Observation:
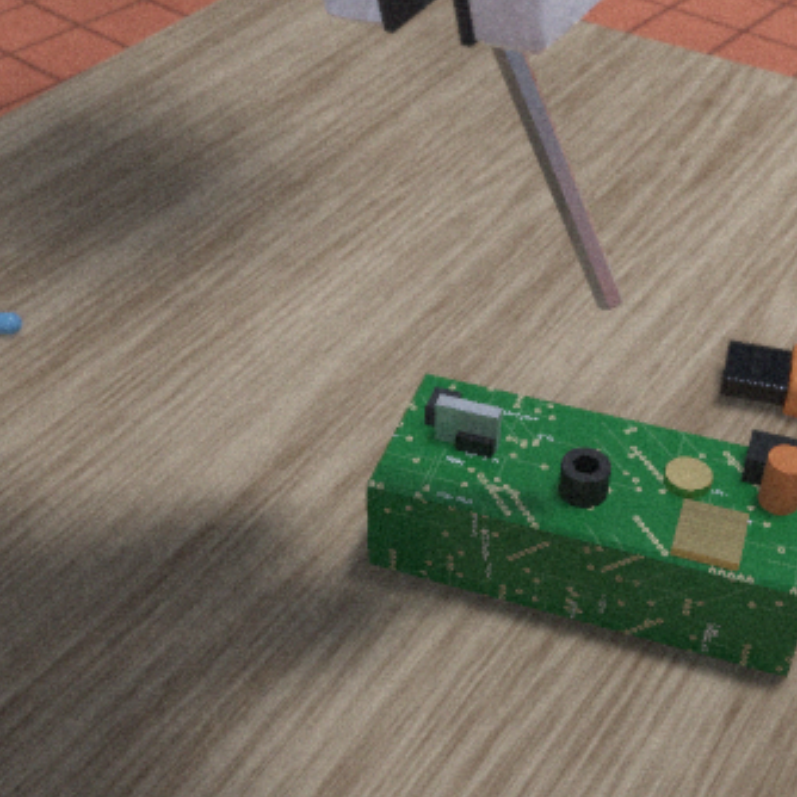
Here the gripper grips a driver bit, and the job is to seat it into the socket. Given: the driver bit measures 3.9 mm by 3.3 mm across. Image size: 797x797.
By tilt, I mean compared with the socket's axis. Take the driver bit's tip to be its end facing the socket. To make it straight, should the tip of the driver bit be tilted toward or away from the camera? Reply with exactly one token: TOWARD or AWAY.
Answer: AWAY
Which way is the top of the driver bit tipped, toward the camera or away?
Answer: away
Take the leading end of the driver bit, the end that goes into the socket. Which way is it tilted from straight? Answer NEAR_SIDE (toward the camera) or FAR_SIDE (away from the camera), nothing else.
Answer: NEAR_SIDE
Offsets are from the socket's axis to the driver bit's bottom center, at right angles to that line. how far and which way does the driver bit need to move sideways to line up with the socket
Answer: 0.6 mm left
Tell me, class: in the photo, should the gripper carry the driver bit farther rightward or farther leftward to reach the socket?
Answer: It should carry it farther leftward.
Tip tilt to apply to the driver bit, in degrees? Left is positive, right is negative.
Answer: +25°
